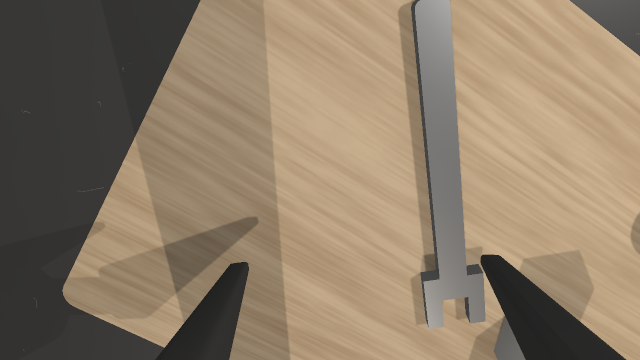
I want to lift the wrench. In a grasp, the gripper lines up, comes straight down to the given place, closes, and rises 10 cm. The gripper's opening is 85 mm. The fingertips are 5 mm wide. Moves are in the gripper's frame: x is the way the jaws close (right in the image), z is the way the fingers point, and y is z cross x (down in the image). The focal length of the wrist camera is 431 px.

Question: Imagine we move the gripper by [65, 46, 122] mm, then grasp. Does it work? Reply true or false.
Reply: false
